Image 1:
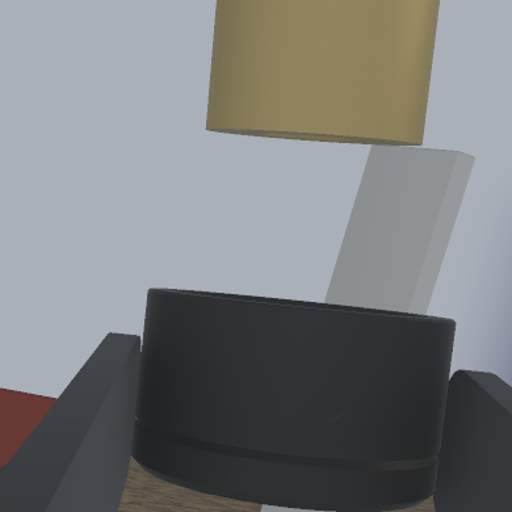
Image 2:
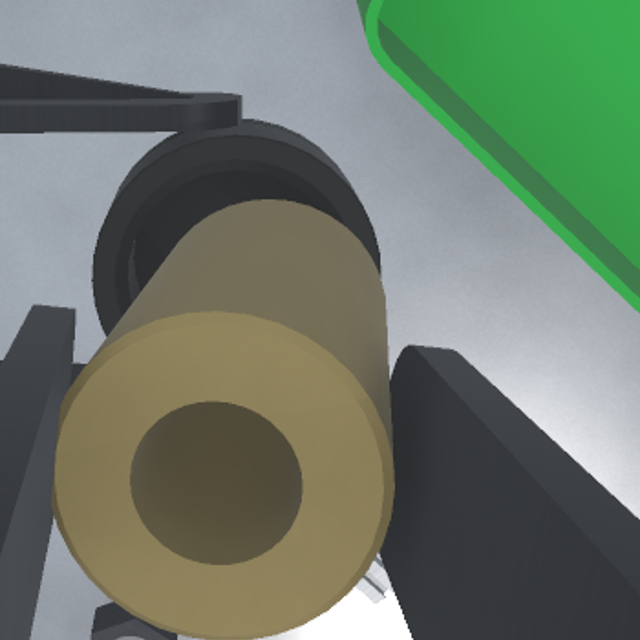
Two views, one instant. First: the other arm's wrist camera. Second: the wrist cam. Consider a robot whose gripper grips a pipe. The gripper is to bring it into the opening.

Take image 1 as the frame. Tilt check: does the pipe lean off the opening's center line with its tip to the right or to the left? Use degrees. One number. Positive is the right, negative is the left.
1
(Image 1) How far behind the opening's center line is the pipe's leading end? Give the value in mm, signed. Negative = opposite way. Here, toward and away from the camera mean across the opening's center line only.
4.4
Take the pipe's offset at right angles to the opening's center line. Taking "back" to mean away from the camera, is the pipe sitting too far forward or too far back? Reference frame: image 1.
too far back
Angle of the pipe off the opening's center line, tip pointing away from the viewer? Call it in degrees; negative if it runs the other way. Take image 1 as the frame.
6
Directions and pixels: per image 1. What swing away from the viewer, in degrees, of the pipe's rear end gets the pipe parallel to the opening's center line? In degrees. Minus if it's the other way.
6
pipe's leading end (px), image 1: (312, 137)
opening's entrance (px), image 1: (299, 303)
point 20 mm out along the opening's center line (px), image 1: (314, 169)
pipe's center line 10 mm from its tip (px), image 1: (319, 69)
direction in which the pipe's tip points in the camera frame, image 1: [-0.07, 0.98, 0.18]
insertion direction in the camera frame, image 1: [-0.10, 0.99, 0.09]
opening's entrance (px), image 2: (235, 279)
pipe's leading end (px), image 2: (268, 313)
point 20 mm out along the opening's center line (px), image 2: (236, 308)
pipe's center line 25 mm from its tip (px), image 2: (254, 357)
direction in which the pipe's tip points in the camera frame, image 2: [0.21, -0.24, 0.95]
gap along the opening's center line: 25.2 mm
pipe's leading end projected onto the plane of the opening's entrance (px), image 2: (263, 276)
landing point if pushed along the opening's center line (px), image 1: (293, 302)
